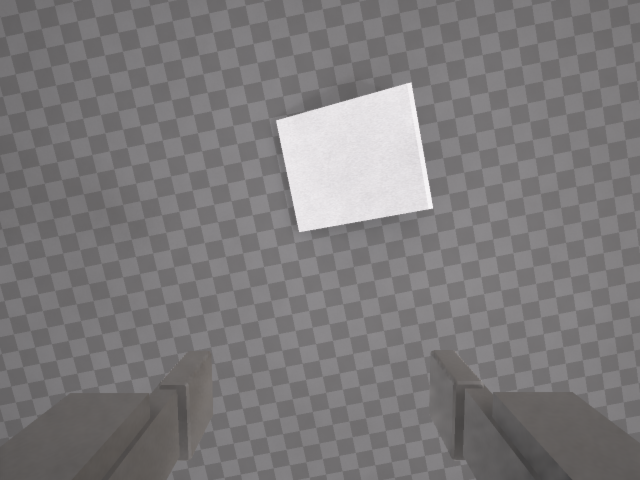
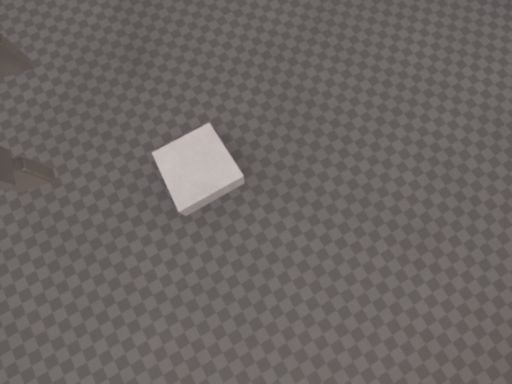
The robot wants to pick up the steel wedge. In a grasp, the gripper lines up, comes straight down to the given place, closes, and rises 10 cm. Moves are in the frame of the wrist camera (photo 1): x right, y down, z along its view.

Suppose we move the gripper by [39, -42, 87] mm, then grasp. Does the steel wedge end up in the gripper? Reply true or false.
false

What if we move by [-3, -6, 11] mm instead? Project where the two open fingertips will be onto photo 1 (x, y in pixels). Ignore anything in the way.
[211, 351] and [408, 350]

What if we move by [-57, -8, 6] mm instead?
[17, 348] and [222, 348]

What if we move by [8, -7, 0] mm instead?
[242, 357] and [458, 356]

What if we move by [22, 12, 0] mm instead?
[296, 427] and [512, 426]
